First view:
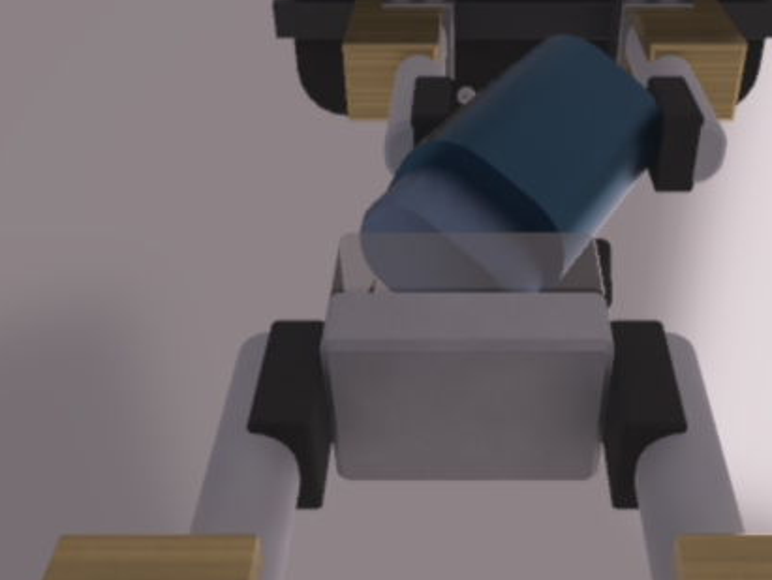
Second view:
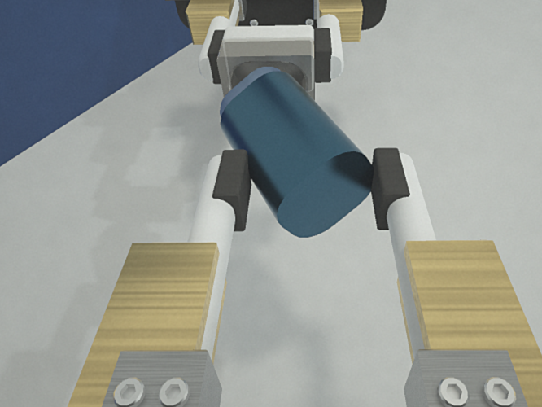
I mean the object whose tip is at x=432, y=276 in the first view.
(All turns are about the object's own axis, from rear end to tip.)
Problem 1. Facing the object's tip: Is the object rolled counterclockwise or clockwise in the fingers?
clockwise

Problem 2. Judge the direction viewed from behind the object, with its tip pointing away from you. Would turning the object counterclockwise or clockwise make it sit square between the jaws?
clockwise
